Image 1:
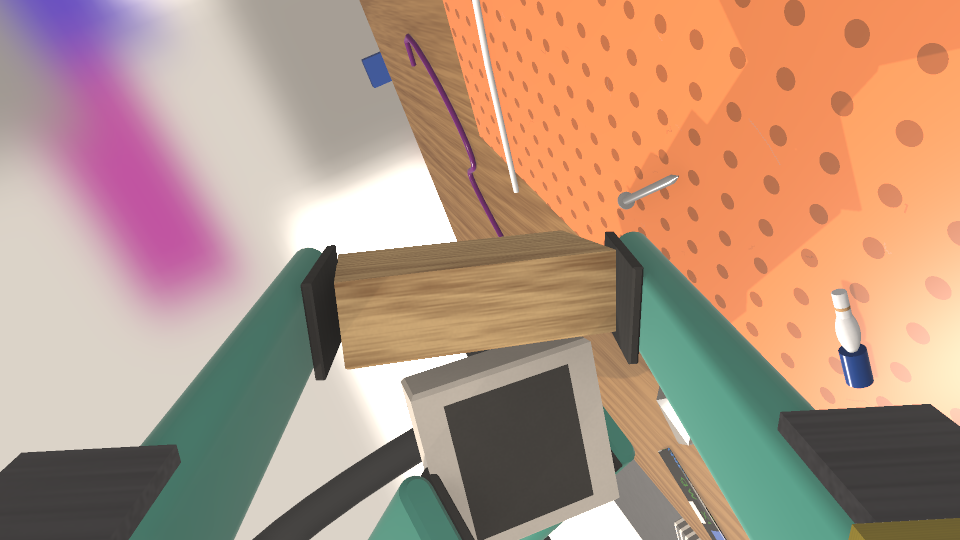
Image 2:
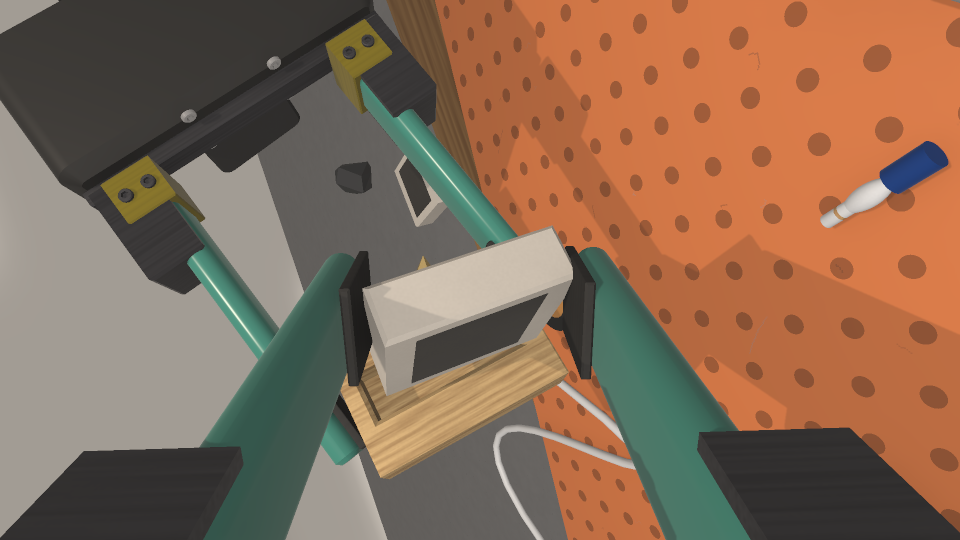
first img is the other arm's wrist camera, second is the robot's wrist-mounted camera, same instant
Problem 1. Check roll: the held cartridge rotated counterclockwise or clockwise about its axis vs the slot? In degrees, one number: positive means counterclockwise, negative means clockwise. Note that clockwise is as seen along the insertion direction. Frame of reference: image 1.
-5

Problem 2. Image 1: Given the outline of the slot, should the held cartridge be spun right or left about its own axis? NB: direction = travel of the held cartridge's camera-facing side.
Left

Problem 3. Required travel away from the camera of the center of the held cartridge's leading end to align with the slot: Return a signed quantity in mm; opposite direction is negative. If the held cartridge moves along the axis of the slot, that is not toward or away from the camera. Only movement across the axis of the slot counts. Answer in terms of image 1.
-1

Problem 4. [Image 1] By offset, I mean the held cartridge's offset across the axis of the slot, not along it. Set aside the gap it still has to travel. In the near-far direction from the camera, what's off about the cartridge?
It's too far from the camera.

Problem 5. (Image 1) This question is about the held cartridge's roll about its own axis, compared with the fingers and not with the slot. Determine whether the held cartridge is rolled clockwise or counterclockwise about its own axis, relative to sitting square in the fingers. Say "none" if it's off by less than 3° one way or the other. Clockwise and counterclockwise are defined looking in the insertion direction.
Counterclockwise

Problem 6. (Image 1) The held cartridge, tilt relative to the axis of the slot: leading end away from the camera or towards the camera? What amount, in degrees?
1° towards

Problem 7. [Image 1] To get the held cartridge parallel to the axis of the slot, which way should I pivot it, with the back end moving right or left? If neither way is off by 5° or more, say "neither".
Left

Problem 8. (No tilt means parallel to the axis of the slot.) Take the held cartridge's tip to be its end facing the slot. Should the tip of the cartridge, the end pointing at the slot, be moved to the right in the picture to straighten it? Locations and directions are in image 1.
Yes
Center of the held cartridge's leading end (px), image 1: (494, 357)
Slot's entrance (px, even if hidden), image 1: (470, 332)
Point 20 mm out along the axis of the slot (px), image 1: (476, 404)
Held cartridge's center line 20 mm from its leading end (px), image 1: (509, 425)
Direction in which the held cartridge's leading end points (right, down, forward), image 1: [-0.21, -0.95, -0.23]
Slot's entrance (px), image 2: (439, 358)
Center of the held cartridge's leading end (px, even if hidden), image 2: (454, 344)
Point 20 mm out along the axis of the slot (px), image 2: (435, 343)
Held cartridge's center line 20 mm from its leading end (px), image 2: (461, 323)
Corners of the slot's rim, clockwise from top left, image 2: (355, 373), (496, 299), (521, 343), (377, 420)
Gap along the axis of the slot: 8 mm
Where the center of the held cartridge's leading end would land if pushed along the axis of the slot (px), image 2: (455, 350)
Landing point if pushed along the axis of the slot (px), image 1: (492, 329)
